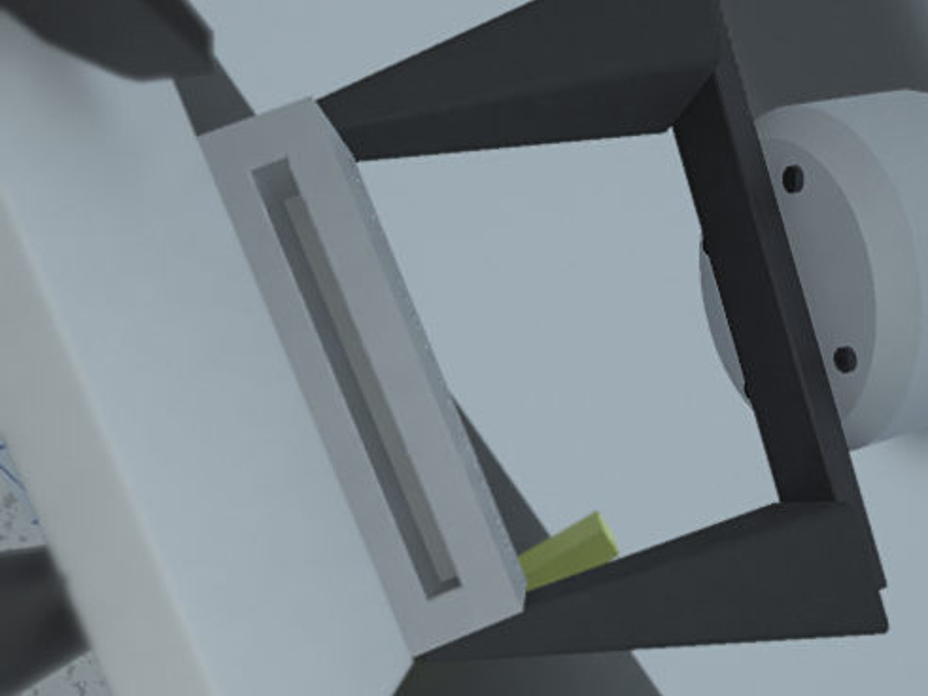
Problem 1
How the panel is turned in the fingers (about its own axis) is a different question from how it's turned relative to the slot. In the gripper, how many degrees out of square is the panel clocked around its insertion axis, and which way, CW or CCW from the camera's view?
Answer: 21.6° CCW

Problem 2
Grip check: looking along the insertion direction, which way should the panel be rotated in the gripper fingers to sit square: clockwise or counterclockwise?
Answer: Clockwise
